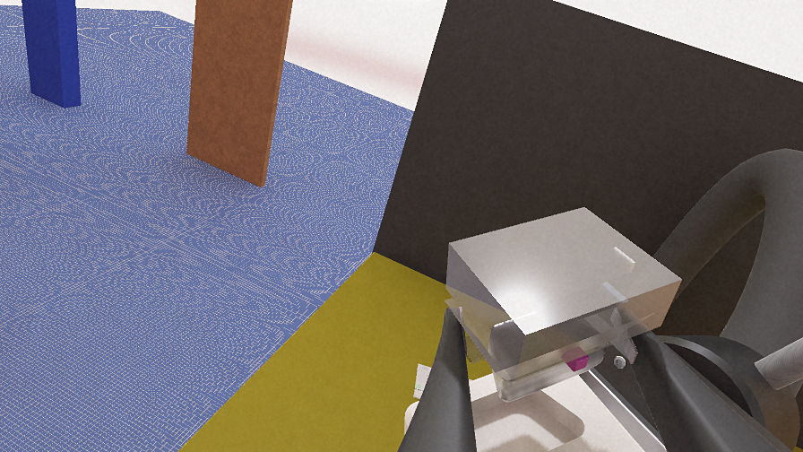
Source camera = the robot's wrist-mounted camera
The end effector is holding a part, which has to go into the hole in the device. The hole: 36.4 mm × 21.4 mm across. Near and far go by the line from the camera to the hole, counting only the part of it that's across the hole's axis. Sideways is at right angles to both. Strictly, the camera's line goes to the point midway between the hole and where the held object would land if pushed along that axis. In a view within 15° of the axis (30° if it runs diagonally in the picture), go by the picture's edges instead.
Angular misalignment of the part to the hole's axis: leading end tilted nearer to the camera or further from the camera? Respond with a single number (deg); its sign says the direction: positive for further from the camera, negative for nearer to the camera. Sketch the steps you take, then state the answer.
Leading end at [534, 364]
30 mm back along its center line: [554, 283]
If it were straight, that would be at [554, 283]
The difference has a component of 0.3 px further from the camera
At about 2.67 px/mm, that's 0.3 / 2.67 = 0.1 mm
Its tail end leans asin(0.1 / 30) = 0° that way
=> 0
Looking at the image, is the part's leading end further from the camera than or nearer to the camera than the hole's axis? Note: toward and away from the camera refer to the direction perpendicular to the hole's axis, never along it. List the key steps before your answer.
Leading end at [534, 364], hole at [513, 422]
Gap along the axis ≈ 15.1 mm
Pushed straight in, it lands at [525, 397]
Its miss has a component of 28.4 px further from the camera
Scale that way ≈ 2.93 px/mm
Offset = 28.4 / 2.93 = 9.7 mm
=> further
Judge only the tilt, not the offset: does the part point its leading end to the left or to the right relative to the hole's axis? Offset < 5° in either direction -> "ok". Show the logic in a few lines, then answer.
Leading end at [534, 364]
30 mm back along its center line: [554, 283]
If it were straight, that would be at [554, 283]
The difference has a component of 0.0 px to the left
At about 4.39 px/mm, that's 0.0 / 4.39 = 0.0 mm
Its tail end leans asin(0.0 / 30) = 0° that way
=> ok
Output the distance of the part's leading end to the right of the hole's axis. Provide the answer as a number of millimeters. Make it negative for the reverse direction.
1.6
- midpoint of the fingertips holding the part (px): [536, 312]
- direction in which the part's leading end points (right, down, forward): [0.00, 0.81, 0.59]
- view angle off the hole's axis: 34°
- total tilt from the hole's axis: 0°
